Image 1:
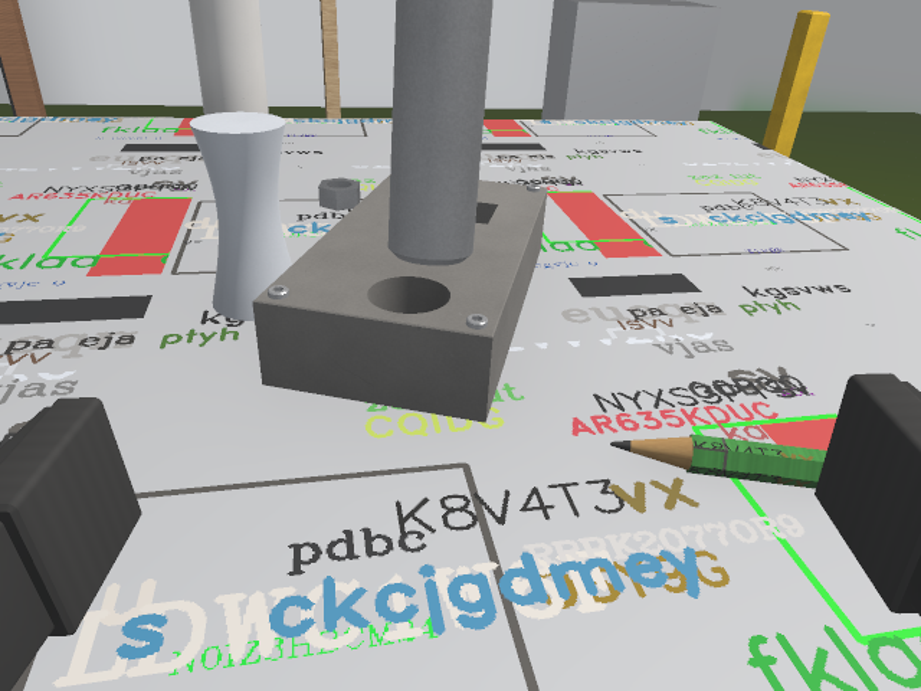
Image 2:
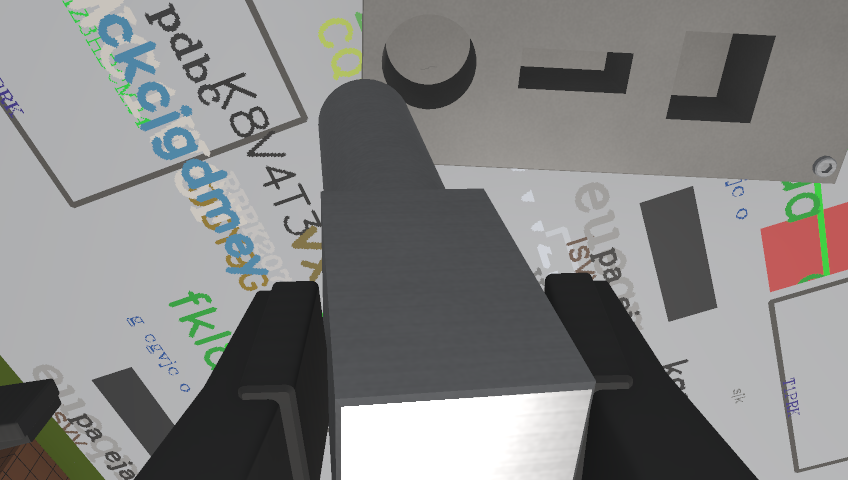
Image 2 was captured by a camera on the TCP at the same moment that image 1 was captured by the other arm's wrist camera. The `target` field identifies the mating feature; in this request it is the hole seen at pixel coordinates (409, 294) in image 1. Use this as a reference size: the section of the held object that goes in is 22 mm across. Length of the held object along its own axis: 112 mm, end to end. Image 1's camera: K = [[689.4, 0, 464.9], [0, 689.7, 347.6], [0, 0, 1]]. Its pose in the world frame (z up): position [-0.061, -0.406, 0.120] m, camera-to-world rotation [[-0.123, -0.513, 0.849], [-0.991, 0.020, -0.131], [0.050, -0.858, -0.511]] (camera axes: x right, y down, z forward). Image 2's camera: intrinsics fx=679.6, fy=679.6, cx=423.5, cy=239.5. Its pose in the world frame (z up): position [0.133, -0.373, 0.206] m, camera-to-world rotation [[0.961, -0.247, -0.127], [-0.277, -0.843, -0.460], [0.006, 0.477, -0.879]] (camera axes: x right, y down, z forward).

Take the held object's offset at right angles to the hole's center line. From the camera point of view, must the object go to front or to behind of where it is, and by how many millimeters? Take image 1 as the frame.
To behind, 17.4 mm
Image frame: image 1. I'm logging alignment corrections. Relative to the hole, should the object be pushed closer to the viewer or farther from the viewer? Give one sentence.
It should be pushed farther from the viewer.
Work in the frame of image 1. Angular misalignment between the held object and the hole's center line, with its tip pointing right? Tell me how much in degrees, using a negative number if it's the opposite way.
-2
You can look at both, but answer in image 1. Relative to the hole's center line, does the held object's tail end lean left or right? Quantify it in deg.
right, 2°
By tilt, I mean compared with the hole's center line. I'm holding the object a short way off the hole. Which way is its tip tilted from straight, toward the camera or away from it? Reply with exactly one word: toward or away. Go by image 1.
toward
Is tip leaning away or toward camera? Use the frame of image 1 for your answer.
toward
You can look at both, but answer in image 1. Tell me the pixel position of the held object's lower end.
(430, 256)
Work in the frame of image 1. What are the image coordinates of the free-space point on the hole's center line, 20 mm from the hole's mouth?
(409, 230)
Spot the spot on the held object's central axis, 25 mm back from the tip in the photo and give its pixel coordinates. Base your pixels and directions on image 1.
(435, 157)
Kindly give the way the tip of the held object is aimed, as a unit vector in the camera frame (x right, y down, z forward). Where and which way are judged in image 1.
[-0.07, 0.92, 0.37]
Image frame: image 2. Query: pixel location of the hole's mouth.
(429, 63)
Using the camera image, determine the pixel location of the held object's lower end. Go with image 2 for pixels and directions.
(364, 121)
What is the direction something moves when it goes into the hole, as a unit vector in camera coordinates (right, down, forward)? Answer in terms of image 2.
[-0.01, -0.48, 0.88]
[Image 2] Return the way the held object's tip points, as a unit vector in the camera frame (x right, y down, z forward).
[-0.16, -0.47, 0.87]
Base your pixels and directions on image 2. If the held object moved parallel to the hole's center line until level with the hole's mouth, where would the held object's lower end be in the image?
(369, 97)
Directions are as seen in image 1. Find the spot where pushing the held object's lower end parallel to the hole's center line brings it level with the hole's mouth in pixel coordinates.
(428, 322)
